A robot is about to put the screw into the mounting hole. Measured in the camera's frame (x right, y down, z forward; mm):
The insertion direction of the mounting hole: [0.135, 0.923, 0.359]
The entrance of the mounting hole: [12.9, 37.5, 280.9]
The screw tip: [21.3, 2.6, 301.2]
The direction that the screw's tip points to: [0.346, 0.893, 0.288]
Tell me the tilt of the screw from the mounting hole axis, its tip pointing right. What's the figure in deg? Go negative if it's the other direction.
+12
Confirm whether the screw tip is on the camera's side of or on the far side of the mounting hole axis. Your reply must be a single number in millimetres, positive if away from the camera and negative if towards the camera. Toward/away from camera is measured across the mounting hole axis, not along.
+32
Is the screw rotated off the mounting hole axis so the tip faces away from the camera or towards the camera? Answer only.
towards
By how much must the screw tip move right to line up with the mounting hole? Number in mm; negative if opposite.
-12
